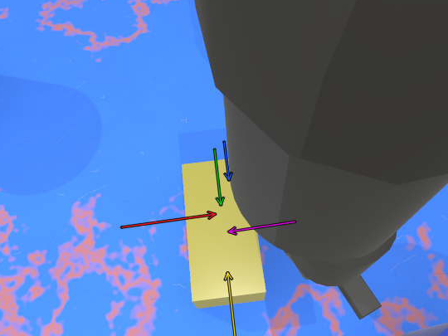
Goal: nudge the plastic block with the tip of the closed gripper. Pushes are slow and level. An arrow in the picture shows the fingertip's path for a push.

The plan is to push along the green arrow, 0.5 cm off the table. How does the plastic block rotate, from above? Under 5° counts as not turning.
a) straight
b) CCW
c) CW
a
